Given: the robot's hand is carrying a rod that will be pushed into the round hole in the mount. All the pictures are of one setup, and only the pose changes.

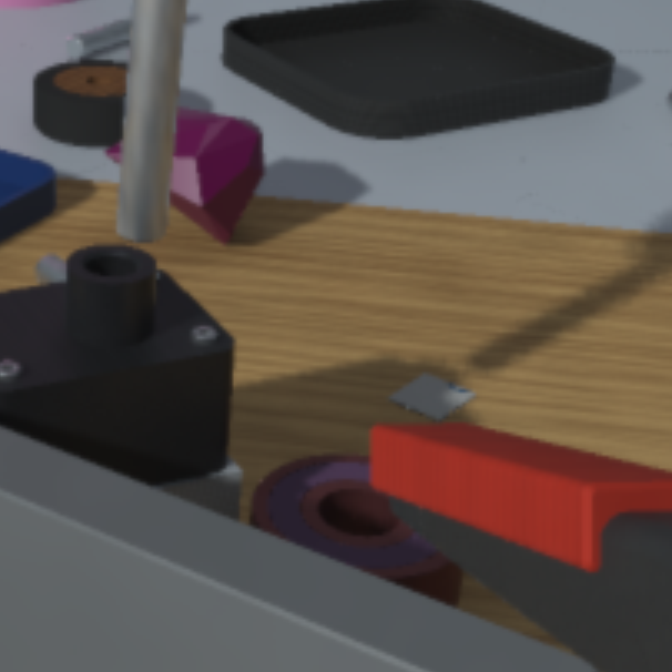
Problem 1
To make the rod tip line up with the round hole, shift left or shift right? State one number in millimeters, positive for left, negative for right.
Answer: 5.4
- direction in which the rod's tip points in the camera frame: [-0.04, 0.89, 0.45]

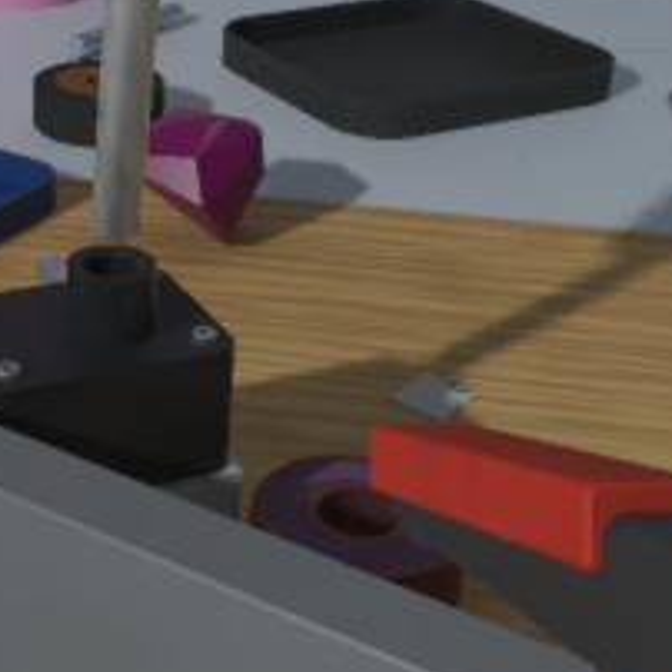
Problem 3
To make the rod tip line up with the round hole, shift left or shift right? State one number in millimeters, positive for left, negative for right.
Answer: 0.6
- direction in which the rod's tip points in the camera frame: [-0.04, 0.88, 0.48]

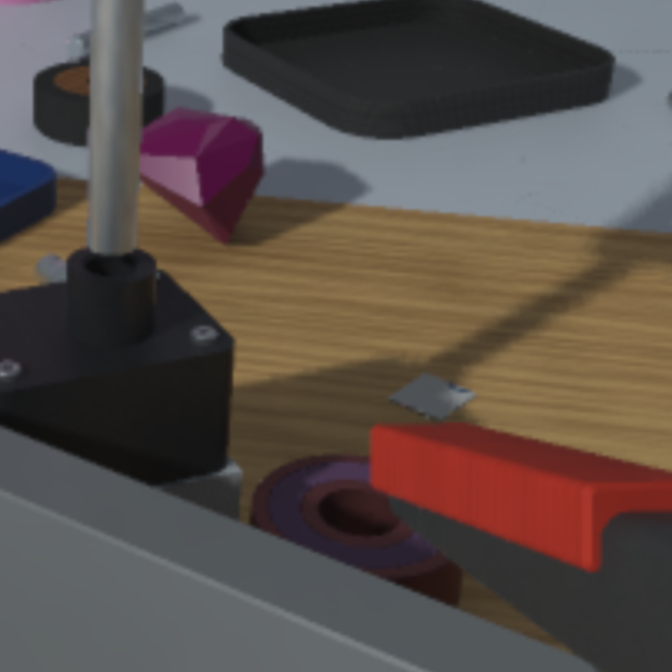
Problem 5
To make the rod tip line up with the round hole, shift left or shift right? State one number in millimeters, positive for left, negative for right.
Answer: 0.0
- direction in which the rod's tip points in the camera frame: [0.00, 0.91, 0.42]

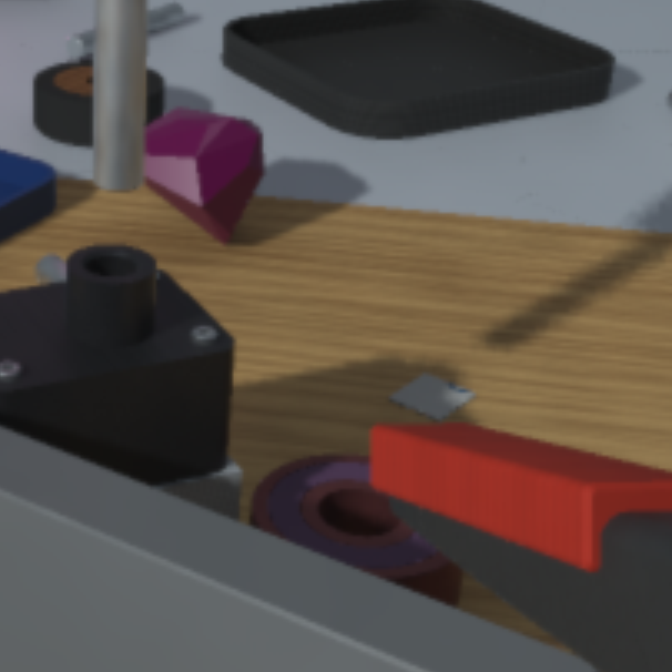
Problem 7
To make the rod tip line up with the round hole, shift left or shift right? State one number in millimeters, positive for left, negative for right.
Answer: 0.9
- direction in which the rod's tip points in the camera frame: [0.00, 0.91, 0.40]

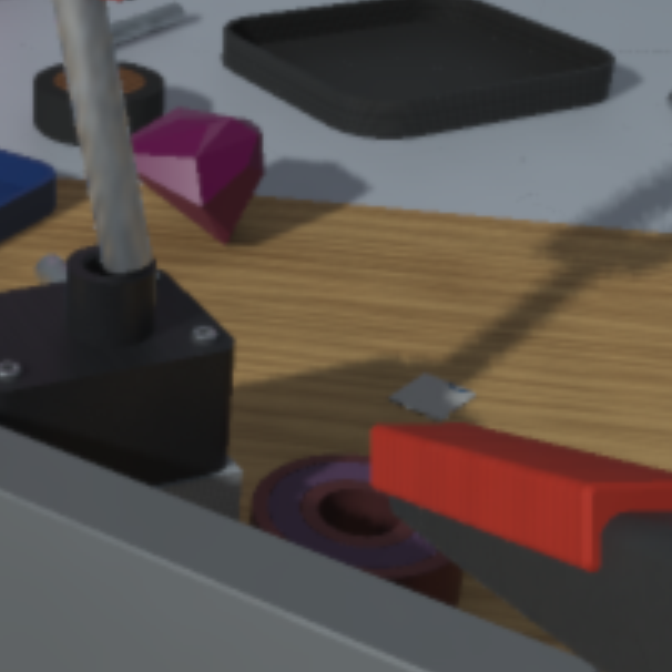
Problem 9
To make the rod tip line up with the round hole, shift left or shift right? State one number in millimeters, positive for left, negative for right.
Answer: 3.2
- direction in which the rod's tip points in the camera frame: [0.19, 0.91, 0.36]

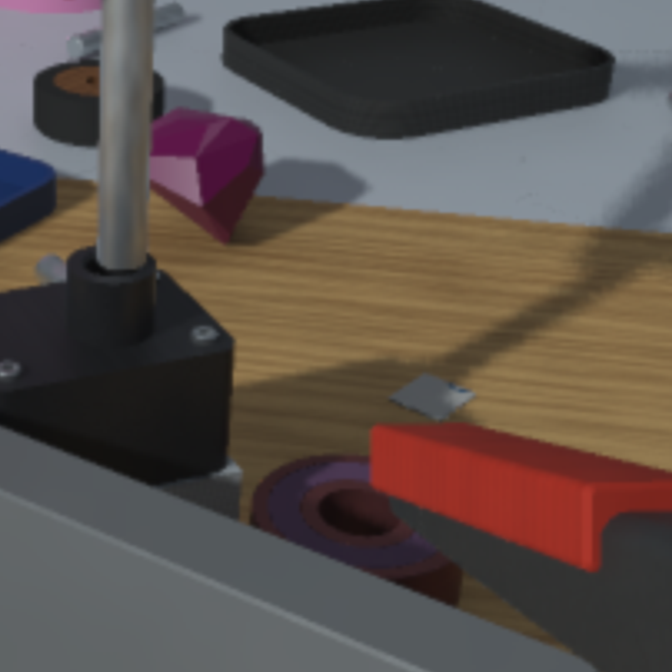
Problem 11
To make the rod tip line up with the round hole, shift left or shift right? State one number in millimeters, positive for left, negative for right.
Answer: 2.0
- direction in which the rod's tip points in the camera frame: [0.00, 0.90, 0.44]

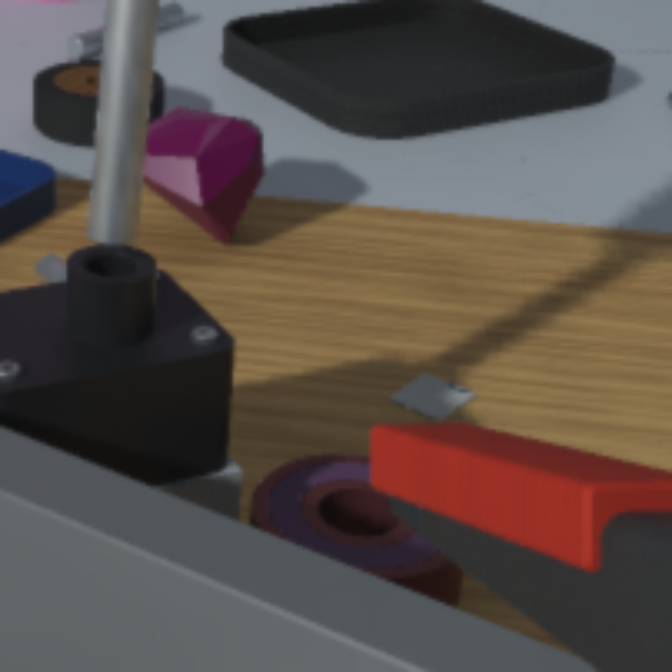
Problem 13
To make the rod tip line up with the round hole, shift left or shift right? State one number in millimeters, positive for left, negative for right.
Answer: 0.0
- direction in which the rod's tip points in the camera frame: [-0.07, 0.94, 0.34]

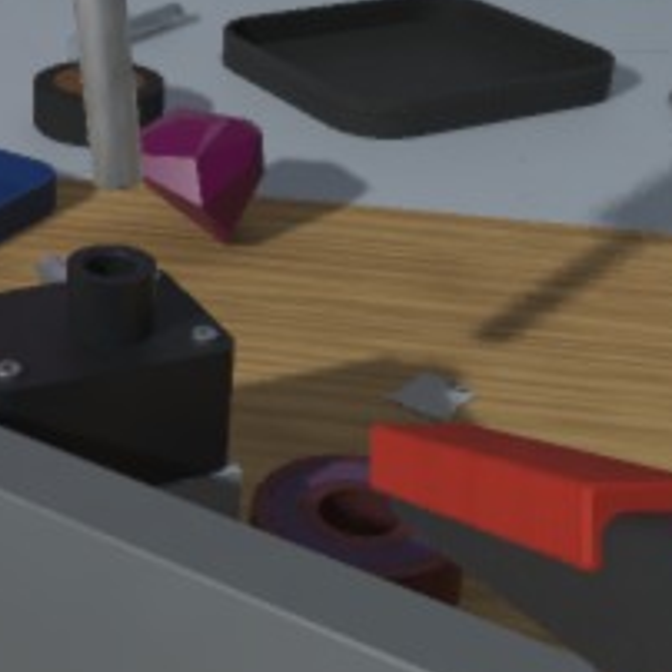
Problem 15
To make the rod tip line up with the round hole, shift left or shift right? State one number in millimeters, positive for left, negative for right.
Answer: 1.0
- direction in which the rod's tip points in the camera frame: [0.12, 0.92, 0.38]
